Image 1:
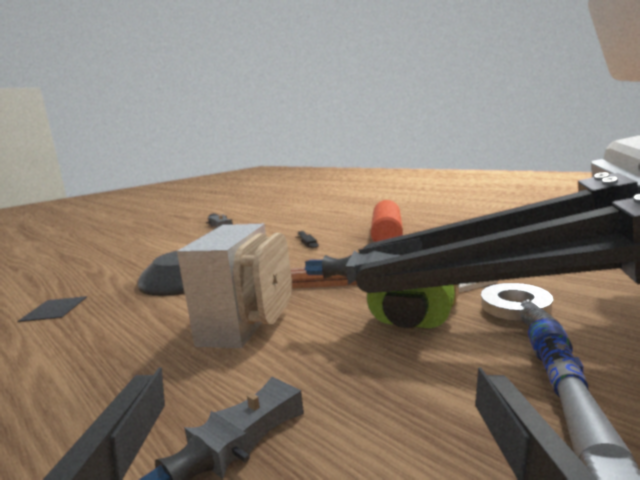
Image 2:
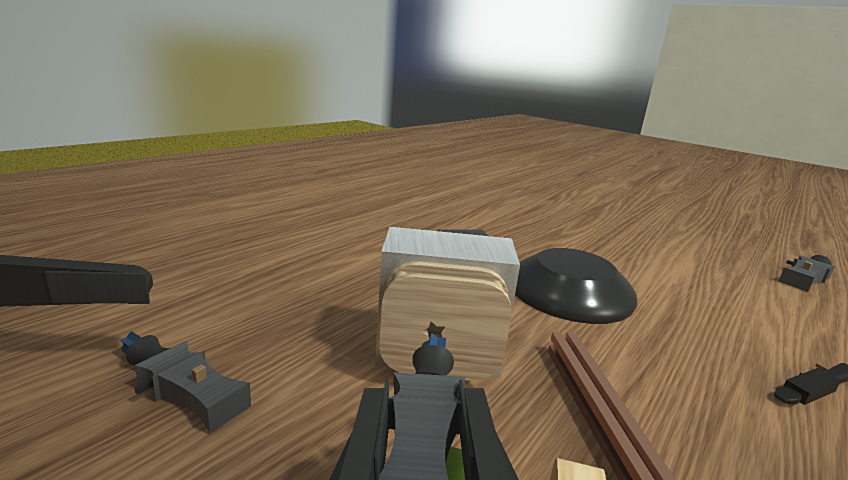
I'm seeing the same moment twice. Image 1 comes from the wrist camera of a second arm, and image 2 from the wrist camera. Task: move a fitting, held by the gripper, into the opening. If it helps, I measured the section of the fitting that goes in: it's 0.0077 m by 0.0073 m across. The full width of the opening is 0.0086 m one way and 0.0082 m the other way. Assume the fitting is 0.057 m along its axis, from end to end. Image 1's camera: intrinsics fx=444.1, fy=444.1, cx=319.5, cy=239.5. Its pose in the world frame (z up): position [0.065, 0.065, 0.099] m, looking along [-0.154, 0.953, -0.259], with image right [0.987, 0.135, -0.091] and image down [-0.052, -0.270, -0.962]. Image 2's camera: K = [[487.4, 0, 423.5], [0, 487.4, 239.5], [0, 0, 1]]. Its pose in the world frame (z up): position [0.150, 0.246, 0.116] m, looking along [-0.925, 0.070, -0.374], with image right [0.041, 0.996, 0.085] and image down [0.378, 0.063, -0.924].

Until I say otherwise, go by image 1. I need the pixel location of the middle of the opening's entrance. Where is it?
(275, 280)

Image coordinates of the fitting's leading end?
(306, 266)

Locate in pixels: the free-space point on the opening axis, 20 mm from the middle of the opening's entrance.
(314, 280)

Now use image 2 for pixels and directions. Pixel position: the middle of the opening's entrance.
(433, 332)

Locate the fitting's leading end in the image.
(435, 342)

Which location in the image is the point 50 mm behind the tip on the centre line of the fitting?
(416, 477)

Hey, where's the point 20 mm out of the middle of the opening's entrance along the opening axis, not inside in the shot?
(431, 368)

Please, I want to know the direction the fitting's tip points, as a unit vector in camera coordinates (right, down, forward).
[0.10, -0.37, 0.93]

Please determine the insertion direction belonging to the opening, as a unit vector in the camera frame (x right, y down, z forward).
[0.05, -0.37, 0.93]

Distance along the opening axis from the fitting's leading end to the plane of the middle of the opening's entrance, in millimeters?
16.4 mm

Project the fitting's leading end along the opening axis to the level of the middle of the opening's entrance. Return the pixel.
(436, 314)

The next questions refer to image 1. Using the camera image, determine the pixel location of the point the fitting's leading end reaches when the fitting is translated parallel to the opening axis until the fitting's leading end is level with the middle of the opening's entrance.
(273, 267)

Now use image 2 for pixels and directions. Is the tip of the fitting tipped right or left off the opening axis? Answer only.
right

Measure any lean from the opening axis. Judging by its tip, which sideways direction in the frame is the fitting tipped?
Right

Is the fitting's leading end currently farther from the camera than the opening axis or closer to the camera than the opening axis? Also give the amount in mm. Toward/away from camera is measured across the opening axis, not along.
closer, 6.9 mm
